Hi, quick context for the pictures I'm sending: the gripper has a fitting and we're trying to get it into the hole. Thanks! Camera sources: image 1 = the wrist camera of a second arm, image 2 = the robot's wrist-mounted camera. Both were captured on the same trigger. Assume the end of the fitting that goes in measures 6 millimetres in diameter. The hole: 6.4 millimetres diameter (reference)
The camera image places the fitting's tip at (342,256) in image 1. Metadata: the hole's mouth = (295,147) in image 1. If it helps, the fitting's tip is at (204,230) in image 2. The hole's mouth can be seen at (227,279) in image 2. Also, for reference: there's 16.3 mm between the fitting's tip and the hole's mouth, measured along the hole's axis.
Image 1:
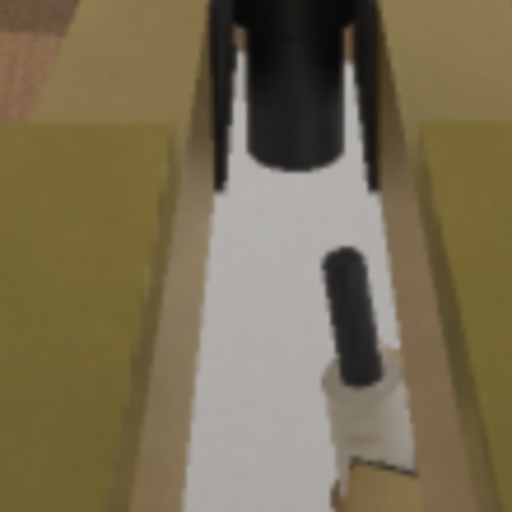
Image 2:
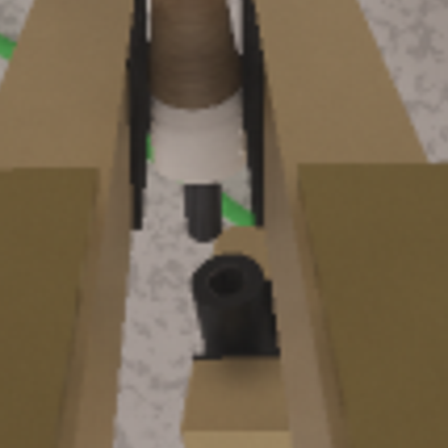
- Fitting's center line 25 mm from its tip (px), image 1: (371,431)
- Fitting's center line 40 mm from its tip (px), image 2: (192,41)
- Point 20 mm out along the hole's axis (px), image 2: (207,186)
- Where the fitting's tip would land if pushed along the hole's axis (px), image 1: (341,145)

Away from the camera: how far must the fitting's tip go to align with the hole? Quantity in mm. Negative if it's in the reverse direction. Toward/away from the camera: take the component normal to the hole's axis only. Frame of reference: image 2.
5.8
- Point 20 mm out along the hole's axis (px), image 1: (297,281)

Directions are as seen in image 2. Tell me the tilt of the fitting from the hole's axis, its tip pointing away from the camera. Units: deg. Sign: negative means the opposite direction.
11
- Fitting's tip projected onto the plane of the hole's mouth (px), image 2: (220,306)

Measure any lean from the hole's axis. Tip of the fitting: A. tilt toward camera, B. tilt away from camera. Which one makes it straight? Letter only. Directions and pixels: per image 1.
A

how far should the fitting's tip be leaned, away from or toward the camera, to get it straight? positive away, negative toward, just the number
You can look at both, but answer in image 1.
-8°
